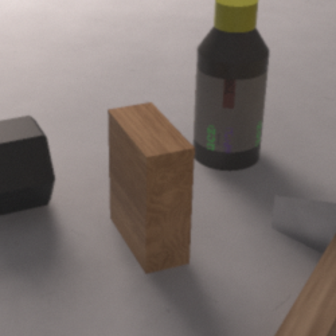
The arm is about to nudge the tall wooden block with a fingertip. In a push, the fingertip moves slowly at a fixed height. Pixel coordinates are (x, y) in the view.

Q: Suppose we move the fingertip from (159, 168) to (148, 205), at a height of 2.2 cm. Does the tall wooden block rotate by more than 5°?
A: Yes
